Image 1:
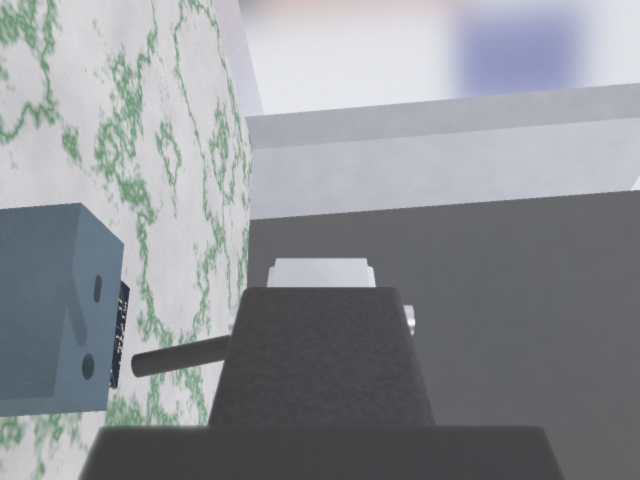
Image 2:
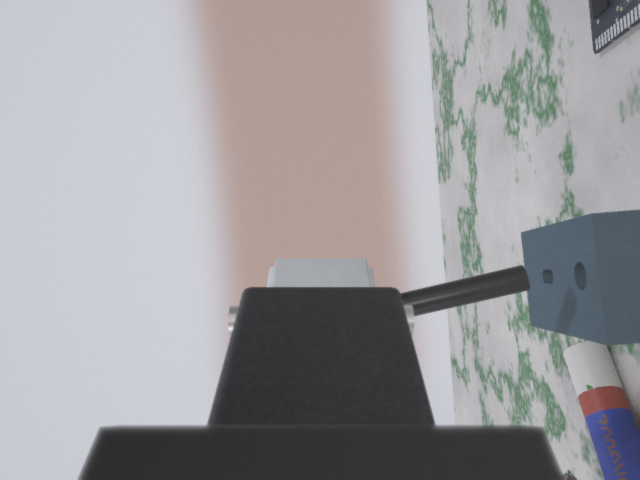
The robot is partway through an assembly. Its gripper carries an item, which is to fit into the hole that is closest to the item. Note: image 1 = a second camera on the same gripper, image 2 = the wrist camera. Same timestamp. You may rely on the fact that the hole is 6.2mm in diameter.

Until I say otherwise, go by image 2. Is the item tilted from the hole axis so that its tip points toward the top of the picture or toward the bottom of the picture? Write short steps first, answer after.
Tip at x=525, y=277
20 mm back along its center line: x=432, y=298
If it were straight, that would be at x=431, y=284
The difference has a component of 14.2 px toward the bottom of the picture
At about 4.65 px/mm, that's 14.2 / 4.65 = 3.1 mm
Its rear end leans asin(3.1 / 20) = 9° that way, so its tip points toward the top of the picture
Answer: up
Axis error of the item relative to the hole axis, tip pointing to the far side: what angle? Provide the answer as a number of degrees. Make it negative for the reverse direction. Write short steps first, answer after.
Tip at x=525, y=277
20 mm back along its center line: x=432, y=298
If it were straight, that would be at x=431, y=284
The difference has a component of 1.4 px to the far side
At about 0.69 px/mm, that's 1.4 / 0.69 = 2.0 mm
Its rear end leans asin(2.0 / 20) = 6° that way, so its tip points to the near side
Answer: -6
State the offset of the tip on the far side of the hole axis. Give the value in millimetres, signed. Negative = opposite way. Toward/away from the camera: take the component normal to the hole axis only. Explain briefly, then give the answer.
Image 2: tip at x=525, y=277, hole at x=580, y=276
Image 1: tip at x=137, y=365, hole at x=88, y=366
Let g be the gap along the axis, d the offset away from image 2's camera, and s the offset downward in image 2
s ≈ -0.6 mm
In image 2 it looks 10.7 mm out along the axis: 0.93 g + 0.38 d = 10.7
In image 1 it looks 0.6 mm across the axis (down is positive): -0.98 d - 0.19 s = 0.6
Solving: g = 11.7 mm, d = -0.5 mm
Answer: -0.5
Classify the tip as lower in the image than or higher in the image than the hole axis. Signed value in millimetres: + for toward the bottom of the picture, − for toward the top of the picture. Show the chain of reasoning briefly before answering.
Tip at x=525, y=277, hole at x=580, y=276
Gap along the axis ≈ 11.7 mm
Pushed straight in, it lands at x=580, y=273
Its miss has a component of 2.8 px toward the top of the picture
Scale that way ≈ 4.72 px/mm
Offset = 2.8 / 4.72 = 0.6 mm
Answer: -0.6
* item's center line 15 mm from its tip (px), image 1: x=196, y=353
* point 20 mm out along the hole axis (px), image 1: x=170, y=361
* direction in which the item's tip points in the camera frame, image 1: [-0.96, 0.22, 0.15]
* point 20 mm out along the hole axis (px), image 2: x=485, y=283
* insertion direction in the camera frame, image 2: [1.00, -0.08, -0.04]
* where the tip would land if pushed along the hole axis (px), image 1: x=89, y=368
